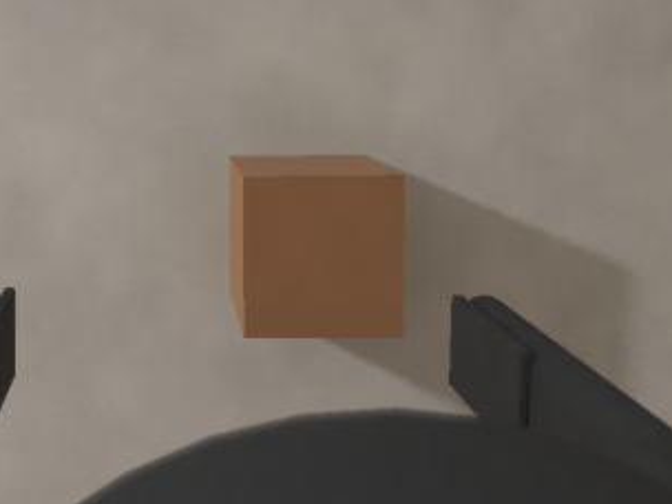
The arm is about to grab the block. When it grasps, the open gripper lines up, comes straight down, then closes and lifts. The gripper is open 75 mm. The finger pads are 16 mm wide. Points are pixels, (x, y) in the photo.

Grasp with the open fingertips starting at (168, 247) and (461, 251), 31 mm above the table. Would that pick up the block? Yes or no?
Yes
